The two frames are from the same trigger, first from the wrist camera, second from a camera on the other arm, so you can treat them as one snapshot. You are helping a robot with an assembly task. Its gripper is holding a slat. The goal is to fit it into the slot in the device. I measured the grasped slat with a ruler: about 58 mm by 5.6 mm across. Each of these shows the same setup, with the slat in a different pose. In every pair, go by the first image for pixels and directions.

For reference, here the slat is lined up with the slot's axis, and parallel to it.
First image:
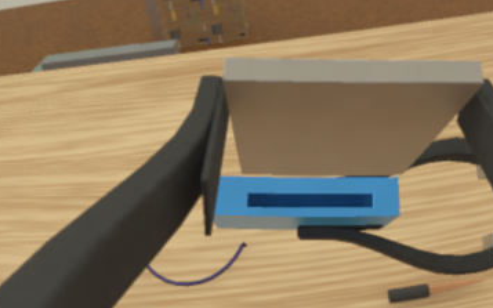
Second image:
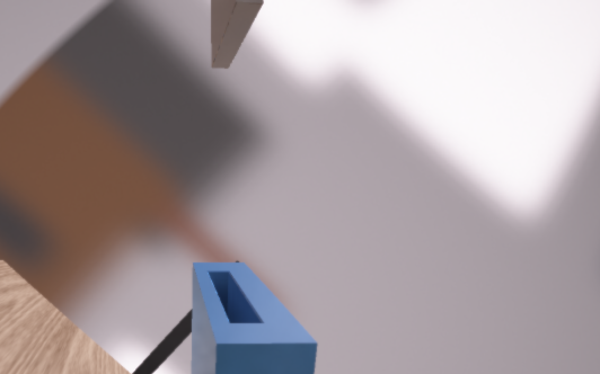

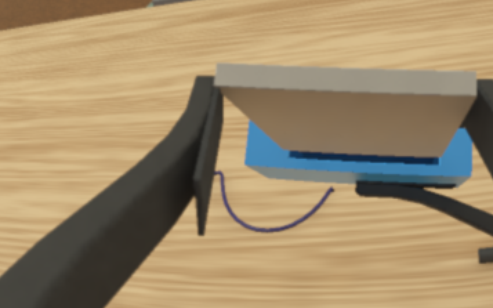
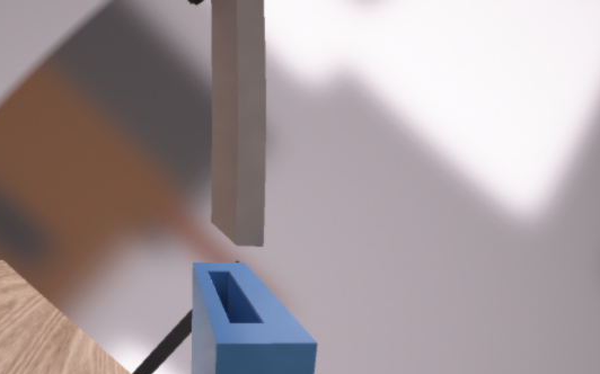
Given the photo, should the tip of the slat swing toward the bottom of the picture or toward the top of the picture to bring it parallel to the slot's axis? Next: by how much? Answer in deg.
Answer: 0 degrees

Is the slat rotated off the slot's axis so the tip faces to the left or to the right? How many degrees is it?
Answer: 0 degrees

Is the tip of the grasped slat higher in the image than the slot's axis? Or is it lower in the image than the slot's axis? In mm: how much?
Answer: higher, 0.1 mm
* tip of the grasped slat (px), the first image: [362, 146]
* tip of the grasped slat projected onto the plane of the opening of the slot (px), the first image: [364, 153]

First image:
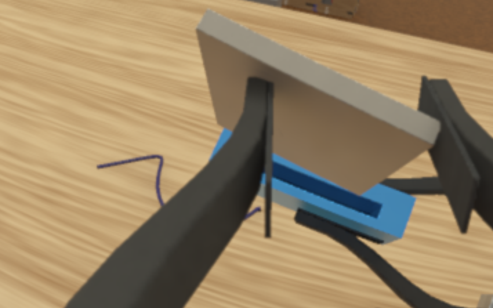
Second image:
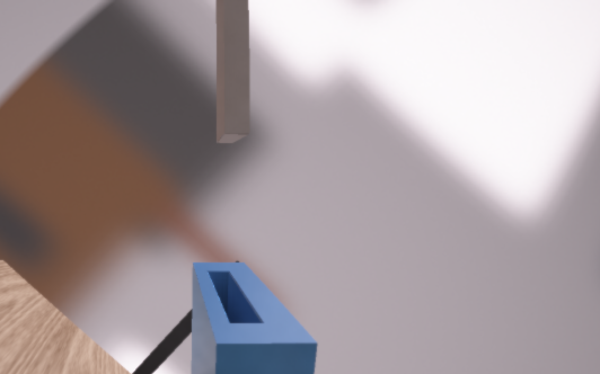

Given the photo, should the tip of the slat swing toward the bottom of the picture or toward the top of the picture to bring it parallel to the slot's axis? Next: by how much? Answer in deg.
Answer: down, 1 degree

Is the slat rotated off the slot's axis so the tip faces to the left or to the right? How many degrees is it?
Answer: left, 3 degrees

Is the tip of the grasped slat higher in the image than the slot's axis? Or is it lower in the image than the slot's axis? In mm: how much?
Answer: higher, 5.8 mm
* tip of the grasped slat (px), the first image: [291, 153]
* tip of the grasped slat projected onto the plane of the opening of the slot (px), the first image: [289, 174]
